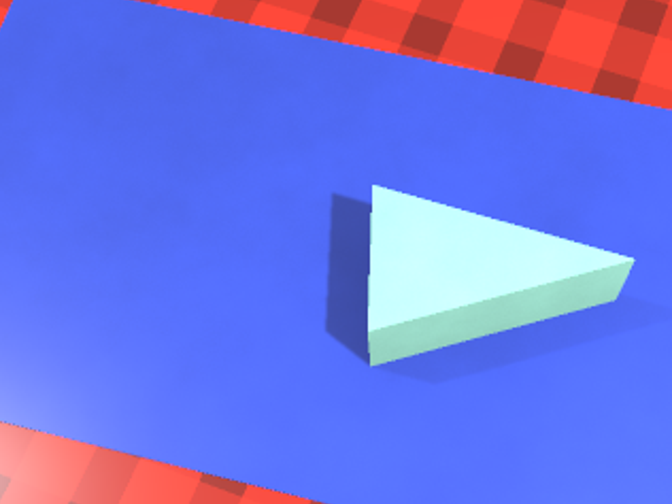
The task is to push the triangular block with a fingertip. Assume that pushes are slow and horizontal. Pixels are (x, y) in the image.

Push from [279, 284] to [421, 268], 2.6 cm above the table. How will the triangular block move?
It slides along with almost no turn.
